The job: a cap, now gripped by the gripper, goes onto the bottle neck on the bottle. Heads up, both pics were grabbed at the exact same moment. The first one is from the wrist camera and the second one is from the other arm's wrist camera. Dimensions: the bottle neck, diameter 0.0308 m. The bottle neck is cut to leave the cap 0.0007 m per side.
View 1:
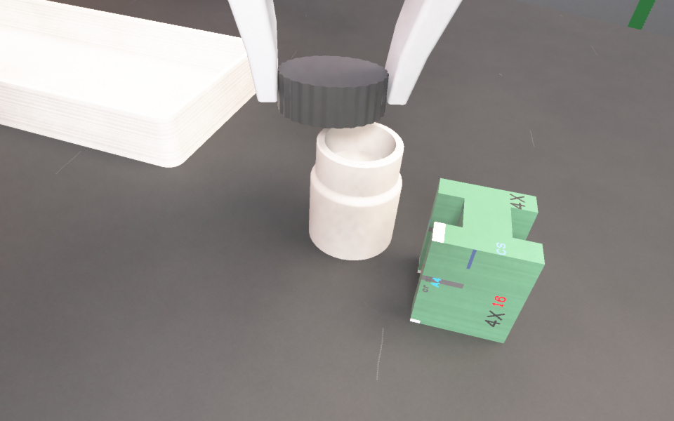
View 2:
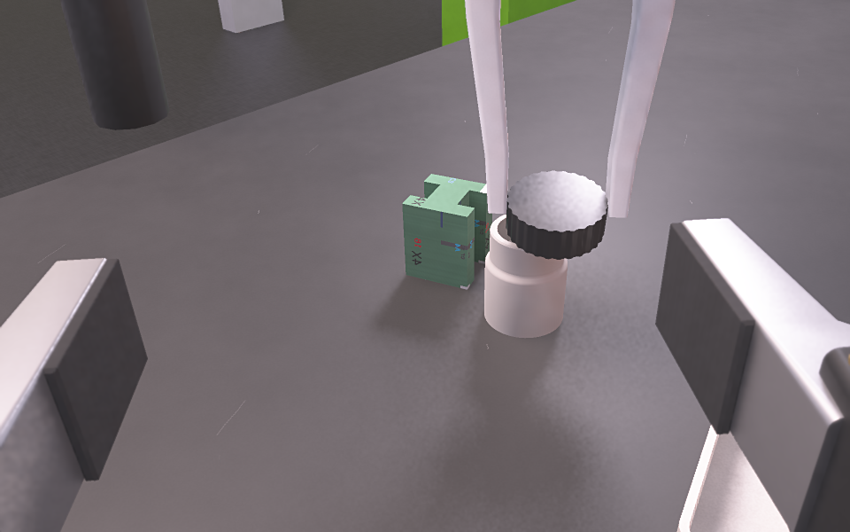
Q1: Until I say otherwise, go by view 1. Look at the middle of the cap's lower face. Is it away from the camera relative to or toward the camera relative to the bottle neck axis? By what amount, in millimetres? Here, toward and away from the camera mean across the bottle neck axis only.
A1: away, 8.6 mm

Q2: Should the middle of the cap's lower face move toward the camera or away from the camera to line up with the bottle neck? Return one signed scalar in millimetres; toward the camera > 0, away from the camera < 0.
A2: 8.6

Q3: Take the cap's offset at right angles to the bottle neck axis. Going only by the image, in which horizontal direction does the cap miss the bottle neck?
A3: Leftward

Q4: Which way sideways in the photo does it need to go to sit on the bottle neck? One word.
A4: right

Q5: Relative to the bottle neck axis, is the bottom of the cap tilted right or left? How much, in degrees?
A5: right, 1°

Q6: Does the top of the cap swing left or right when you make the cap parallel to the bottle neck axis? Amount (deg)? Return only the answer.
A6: right, 1°

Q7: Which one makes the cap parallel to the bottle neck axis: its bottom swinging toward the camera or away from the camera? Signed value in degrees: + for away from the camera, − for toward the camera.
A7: 8

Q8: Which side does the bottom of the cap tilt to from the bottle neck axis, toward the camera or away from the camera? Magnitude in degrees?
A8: toward, 8°
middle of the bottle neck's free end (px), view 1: (360, 140)
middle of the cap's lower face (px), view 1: (331, 108)
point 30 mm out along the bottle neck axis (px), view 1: (369, 57)
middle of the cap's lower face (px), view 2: (554, 227)
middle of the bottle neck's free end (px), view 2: (528, 229)
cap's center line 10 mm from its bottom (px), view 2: (556, 207)
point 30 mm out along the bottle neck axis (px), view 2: (531, 162)
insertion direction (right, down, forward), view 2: [0.03, 0.83, 0.56]
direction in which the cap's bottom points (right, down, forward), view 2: [0.04, 0.74, 0.67]
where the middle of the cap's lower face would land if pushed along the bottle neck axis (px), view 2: (553, 243)
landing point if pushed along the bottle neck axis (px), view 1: (330, 125)
